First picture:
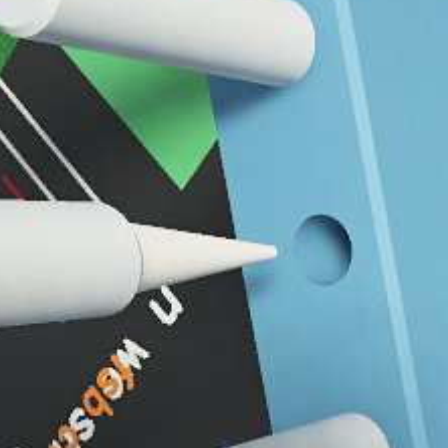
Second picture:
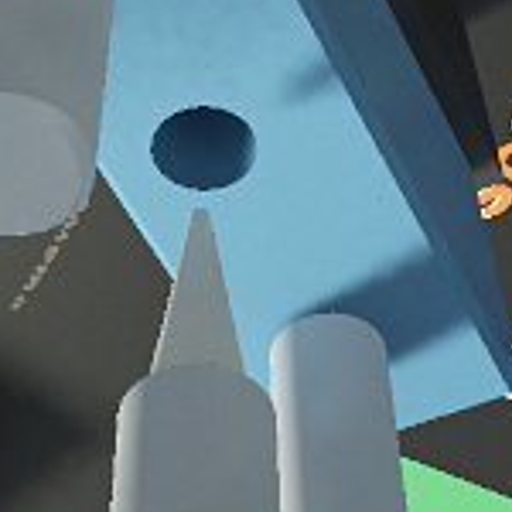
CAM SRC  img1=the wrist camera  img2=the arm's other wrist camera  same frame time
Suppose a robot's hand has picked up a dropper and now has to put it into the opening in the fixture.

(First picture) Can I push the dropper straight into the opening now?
Yes. It's lined up and straight, so guide it straight in.
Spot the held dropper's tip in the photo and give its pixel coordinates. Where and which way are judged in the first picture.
(271,252)
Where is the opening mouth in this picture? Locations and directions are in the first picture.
(322,250)
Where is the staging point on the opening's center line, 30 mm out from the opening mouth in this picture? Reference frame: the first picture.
(151,257)
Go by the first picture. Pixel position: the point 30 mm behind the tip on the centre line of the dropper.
(69,260)
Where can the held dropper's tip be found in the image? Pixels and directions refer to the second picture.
(200,215)
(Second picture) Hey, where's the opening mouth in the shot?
(204,149)
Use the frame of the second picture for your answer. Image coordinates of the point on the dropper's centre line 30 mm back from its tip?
(196,452)
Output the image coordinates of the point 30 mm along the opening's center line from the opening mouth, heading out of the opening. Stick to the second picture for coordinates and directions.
(201,356)
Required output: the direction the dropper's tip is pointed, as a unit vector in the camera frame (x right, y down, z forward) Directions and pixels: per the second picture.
[0.01, -0.50, 0.87]
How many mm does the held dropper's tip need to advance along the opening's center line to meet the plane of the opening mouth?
10.6 mm
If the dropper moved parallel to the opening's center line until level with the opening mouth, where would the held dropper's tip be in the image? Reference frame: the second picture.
(201,149)
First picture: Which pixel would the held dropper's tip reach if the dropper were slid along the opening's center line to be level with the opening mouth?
(323,250)
